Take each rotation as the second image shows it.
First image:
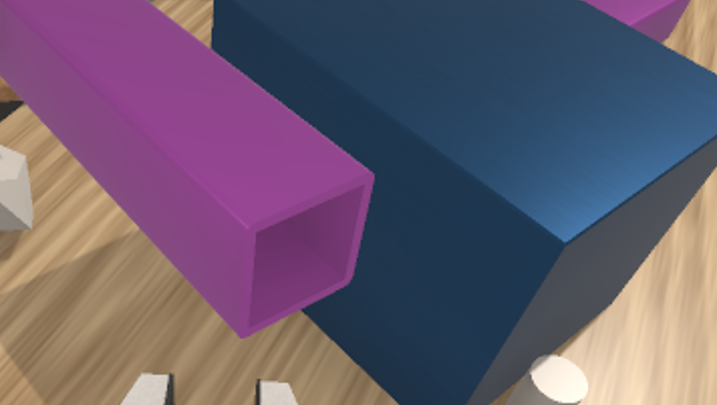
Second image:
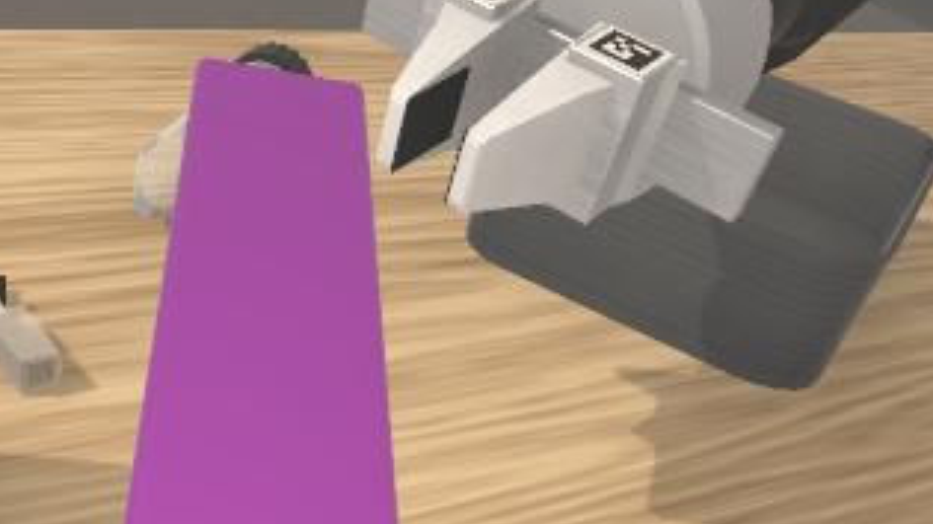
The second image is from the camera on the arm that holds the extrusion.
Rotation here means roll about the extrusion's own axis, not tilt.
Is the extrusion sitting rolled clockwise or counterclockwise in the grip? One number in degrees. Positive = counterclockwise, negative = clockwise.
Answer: -8
